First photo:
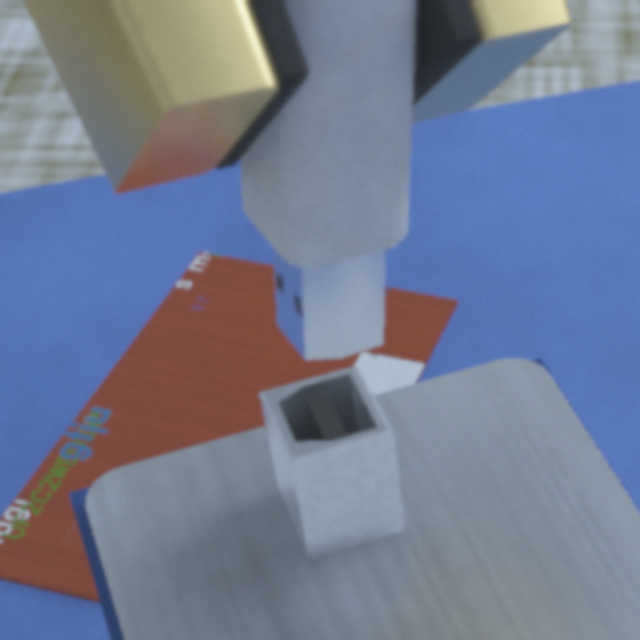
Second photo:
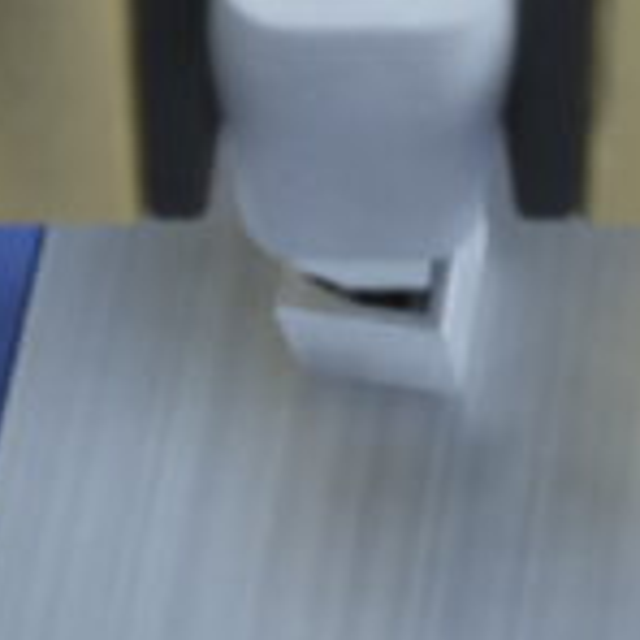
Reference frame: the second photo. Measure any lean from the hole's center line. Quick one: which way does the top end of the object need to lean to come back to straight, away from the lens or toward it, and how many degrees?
Away from the lens, 3°
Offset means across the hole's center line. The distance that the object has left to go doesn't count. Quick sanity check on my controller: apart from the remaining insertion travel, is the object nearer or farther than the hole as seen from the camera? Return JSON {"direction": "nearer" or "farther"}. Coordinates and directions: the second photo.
{"direction": "nearer"}
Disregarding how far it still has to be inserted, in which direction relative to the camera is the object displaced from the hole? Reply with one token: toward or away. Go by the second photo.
toward
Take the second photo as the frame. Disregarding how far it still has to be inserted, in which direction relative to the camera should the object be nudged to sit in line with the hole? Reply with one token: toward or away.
away
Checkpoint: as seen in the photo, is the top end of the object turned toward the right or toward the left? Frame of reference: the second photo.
right
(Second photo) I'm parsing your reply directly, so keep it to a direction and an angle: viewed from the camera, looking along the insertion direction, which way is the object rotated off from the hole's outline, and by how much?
counterclockwise 10°
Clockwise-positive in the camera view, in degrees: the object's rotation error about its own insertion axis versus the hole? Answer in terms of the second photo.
-10°
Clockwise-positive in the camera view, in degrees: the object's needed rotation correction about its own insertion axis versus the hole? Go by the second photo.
10°
